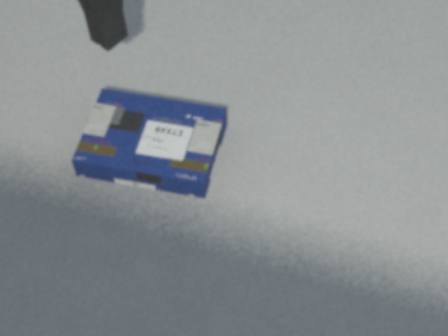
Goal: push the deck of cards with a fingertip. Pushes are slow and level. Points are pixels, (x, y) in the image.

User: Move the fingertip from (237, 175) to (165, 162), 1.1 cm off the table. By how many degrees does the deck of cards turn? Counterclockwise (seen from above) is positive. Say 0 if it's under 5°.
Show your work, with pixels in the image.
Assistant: In the image, it goes mostly left.
The center of mass is at (152, 141).
The push's line passes below the center of mass.
Pushing left, below the center of mass, turns it clockwise.
Answer: -22
